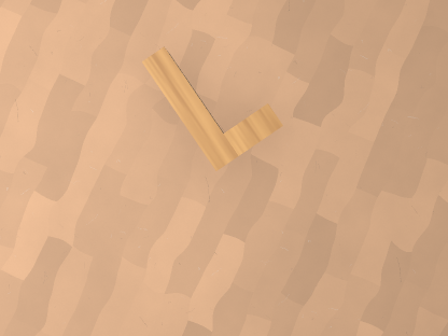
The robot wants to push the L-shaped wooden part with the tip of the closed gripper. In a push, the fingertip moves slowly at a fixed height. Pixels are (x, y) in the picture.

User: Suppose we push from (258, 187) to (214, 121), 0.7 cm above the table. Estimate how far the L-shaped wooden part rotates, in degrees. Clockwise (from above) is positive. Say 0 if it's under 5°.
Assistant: 0
